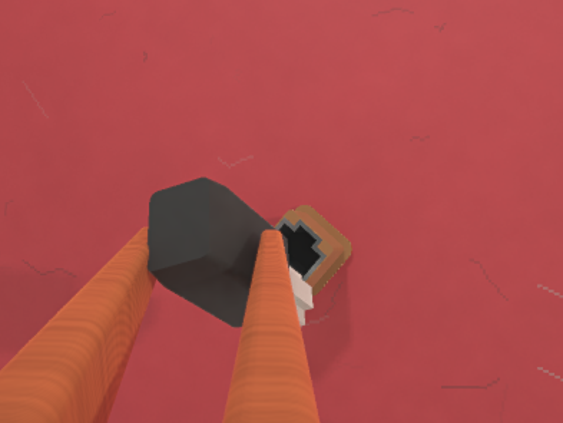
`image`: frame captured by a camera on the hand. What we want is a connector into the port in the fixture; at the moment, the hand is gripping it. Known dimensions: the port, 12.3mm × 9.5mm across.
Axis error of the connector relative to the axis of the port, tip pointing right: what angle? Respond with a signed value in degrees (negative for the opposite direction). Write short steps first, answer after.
Tip at (290, 303)
30 mm back along its center line: (225, 256)
If it were straight, that would be at (253, 315)
The difference has a component of 34.1 px left
At about 4.95 px/mm, that's 34.1 / 4.95 = 6.9 mm
Its tail end leans asin(6.9 / 30) = 13° that way, so its tip points right
Final answer: 13
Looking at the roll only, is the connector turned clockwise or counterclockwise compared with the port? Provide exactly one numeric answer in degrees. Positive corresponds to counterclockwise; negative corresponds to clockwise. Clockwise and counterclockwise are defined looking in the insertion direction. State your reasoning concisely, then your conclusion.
Across its tip, its midline runs from (289, 279) to (292, 328)
Matched to the port, that would run from (276, 287) to (305, 320)
So it's rolled about 36° clockwise
Final answer: -36
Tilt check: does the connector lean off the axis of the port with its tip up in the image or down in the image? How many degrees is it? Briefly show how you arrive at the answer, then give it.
Tip at (290, 303)
30 mm back along its center line: (225, 256)
If it were straight, that would be at (253, 315)
The difference has a component of 57.7 px up in the image
At about 5.31 px/mm, that's 57.7 / 5.31 = 10.9 mm
Its tail end leans asin(10.9 / 30) = 21° that way, so its tip points down in the image
Final answer: 21° down
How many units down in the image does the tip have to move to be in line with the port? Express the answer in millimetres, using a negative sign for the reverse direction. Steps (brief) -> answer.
Tip at (290, 303), port at (293, 250)
Gap along the axis ≈ 12.0 mm
Pushed straight in, it lands at (302, 299)
Its miss has a component of 48.9 px down in the image
Scale that way ≈ 4.2 px/mm
Offset = 48.9 / 4.2 = 11.6 mm
Final answer: -11.6
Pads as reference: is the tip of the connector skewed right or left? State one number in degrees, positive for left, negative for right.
-24
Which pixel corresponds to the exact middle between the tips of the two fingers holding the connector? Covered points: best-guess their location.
(212, 245)
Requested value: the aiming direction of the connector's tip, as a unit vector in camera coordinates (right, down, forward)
[0.40, 0.52, 0.76]
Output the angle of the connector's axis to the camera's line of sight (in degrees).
32
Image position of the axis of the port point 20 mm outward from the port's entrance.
(272, 251)
